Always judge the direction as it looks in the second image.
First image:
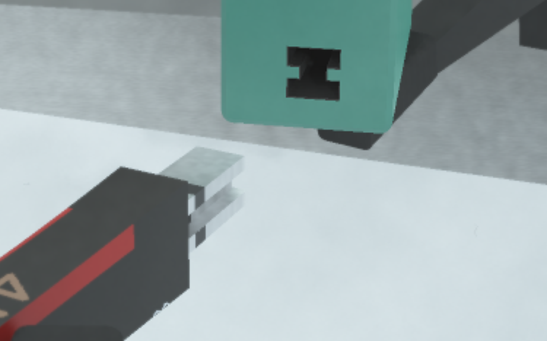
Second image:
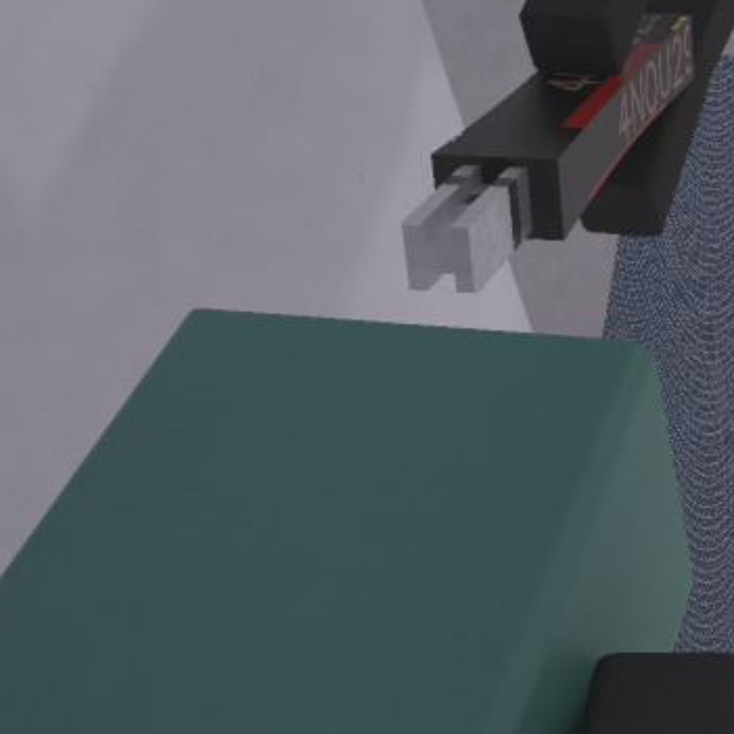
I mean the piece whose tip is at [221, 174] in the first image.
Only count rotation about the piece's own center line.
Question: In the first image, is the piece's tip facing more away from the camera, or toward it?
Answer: Away
